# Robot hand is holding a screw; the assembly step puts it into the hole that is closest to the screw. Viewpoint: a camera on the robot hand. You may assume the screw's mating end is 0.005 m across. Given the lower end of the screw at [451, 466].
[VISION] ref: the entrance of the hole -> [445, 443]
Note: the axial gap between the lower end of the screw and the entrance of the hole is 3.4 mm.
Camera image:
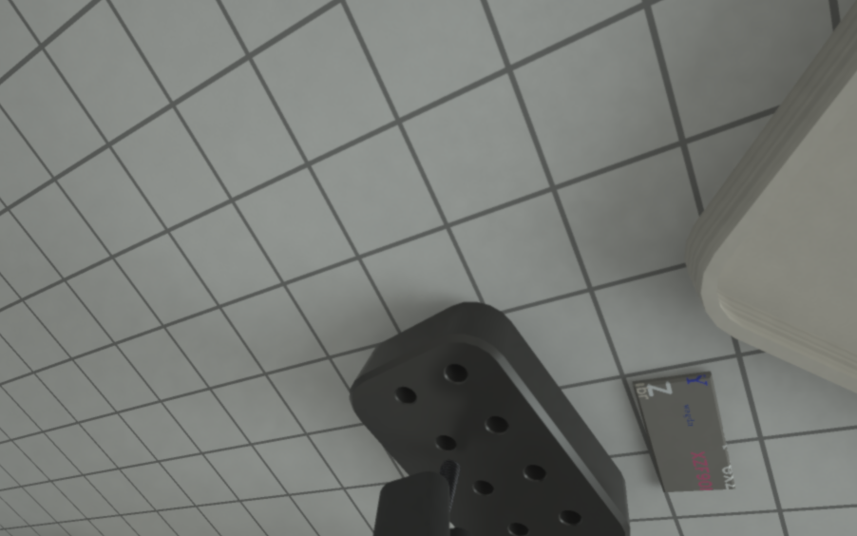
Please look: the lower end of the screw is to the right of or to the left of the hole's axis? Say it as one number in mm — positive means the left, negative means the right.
-2.9

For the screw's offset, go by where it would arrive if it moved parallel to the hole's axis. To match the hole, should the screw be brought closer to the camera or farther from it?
Closer

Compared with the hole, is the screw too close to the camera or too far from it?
Too far

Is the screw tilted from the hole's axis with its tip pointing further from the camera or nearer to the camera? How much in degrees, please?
Further, 1.8°

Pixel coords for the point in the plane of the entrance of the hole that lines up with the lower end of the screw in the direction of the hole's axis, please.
[454, 455]

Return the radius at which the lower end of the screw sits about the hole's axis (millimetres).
4.2 mm
